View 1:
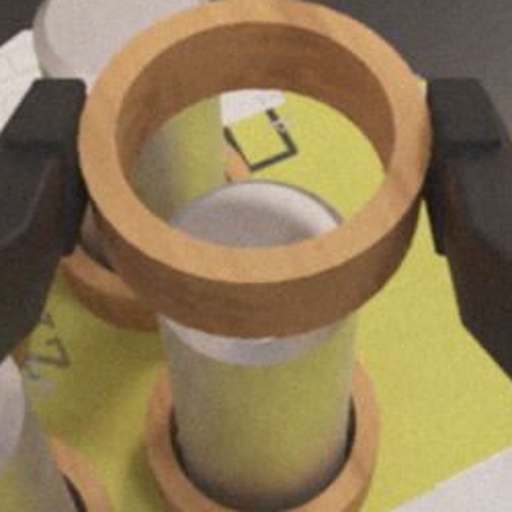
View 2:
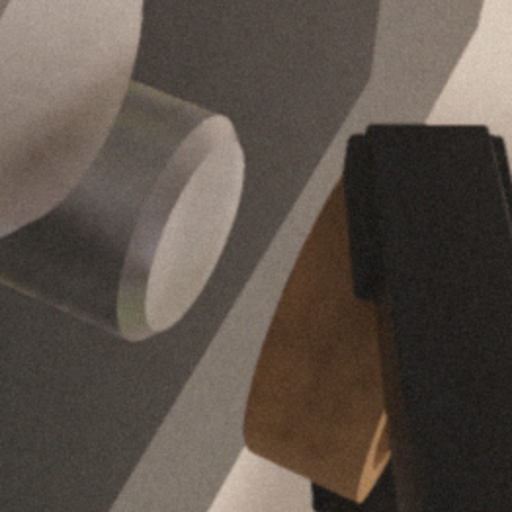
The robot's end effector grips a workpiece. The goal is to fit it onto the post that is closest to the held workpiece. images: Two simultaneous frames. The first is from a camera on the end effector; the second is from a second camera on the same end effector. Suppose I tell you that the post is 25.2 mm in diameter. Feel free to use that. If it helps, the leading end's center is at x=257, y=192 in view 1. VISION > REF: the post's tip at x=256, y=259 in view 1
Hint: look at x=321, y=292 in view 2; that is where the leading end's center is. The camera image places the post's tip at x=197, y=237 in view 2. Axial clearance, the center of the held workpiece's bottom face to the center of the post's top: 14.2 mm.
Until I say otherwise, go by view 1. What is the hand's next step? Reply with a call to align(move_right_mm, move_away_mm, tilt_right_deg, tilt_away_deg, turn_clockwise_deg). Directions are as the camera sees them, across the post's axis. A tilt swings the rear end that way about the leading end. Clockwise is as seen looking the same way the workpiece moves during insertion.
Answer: align(-0.4, -0.1, 0, 0, 0)
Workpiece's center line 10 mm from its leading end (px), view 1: x=255, y=138
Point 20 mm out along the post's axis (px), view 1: x=252, y=163
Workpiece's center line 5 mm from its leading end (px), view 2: x=367, y=311
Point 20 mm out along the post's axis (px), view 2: x=374, y=313
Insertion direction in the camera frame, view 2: [-0.89, -0.39, 0.22]
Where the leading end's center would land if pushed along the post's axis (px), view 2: x=197, y=239
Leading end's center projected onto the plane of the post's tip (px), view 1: x=259, y=258
